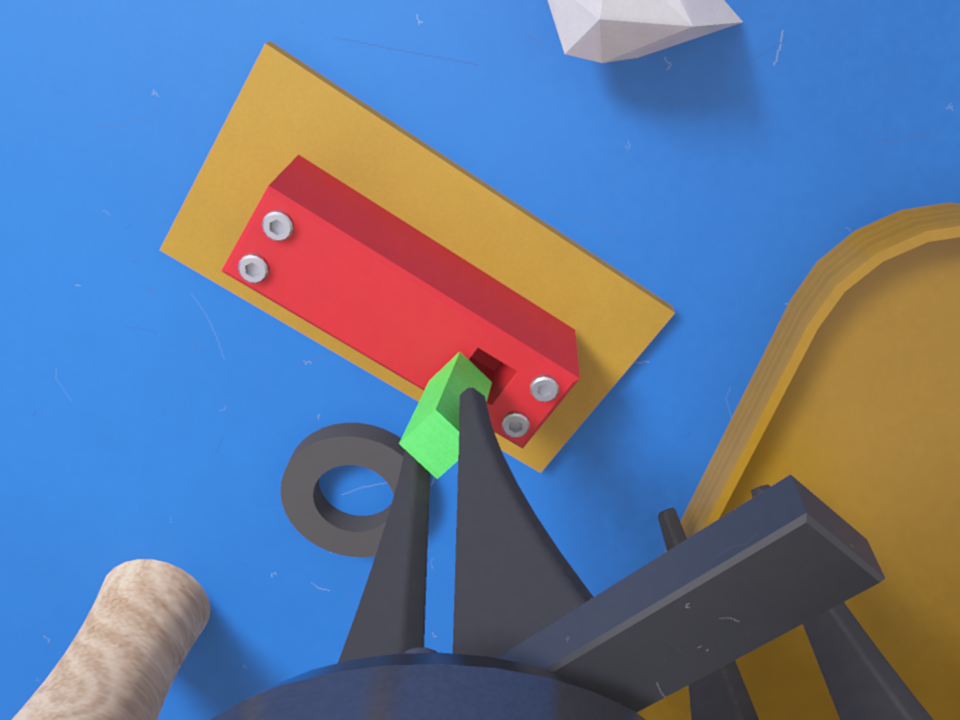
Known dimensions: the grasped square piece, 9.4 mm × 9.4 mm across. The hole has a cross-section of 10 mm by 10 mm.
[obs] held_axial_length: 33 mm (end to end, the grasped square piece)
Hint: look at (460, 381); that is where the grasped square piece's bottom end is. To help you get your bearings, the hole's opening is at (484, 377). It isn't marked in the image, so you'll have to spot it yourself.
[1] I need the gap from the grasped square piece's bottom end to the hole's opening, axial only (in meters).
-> 0.0028 m

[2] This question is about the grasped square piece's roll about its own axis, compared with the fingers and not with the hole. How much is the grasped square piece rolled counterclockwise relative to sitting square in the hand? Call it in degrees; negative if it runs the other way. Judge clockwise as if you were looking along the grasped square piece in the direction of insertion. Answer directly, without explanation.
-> 1

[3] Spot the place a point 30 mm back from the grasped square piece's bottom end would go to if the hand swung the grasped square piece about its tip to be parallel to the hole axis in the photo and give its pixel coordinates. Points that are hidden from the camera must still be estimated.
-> (448, 460)

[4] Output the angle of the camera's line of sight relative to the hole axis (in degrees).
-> 28°

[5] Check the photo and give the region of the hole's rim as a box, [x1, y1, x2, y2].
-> [452, 347, 517, 405]

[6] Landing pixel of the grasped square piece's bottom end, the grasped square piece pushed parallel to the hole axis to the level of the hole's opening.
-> (461, 375)

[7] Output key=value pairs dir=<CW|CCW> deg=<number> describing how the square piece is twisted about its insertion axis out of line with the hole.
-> dir=CW deg=11

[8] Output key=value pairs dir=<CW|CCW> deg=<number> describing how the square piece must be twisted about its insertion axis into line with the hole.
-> dir=CCW deg=11

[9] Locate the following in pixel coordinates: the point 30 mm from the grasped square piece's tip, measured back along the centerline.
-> (438, 438)

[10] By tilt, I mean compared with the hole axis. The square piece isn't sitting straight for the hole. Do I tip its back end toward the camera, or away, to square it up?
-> Away

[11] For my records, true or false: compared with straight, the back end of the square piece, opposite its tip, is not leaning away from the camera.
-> True

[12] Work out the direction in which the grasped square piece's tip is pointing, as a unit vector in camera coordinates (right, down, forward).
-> [0.10, -0.31, 0.94]
